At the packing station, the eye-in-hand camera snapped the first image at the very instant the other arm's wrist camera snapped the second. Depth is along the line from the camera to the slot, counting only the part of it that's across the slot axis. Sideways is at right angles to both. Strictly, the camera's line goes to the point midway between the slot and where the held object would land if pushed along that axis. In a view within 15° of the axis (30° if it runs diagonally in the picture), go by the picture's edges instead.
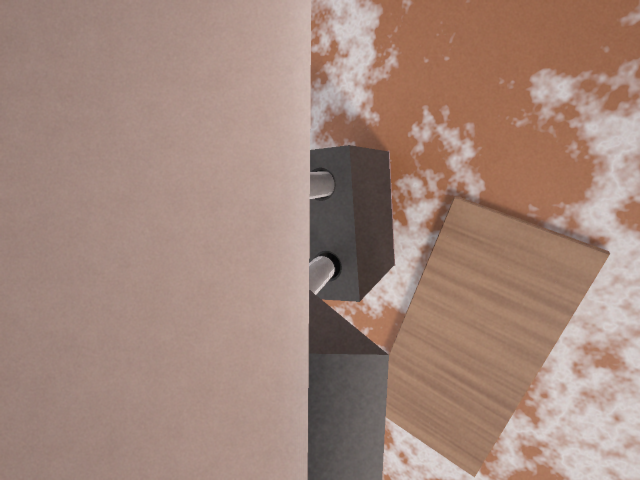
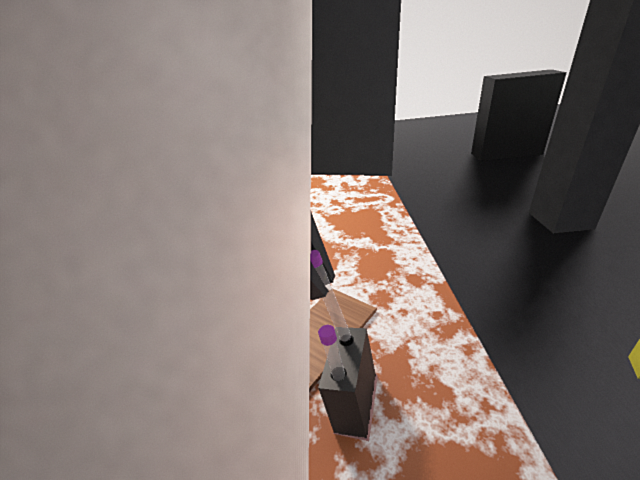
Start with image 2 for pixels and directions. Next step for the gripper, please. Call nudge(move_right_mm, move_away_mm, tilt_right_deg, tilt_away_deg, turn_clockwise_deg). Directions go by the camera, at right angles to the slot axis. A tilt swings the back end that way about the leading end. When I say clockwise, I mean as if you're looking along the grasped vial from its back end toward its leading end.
nudge(0.3, 0.4, 7, -4, 0)
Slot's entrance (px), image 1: (326, 266)
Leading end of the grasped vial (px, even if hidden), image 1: (322, 267)
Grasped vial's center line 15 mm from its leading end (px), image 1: (312, 277)
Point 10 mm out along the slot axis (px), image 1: (317, 271)
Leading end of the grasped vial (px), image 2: (345, 337)
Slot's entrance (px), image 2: (346, 340)
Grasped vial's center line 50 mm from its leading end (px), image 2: (328, 296)
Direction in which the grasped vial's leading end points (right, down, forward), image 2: [0.33, 0.83, 0.44]
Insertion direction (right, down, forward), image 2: [0.21, 0.84, 0.51]
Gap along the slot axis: 4.7 mm
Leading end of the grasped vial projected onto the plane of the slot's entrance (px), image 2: (346, 340)
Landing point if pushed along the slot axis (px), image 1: (327, 265)
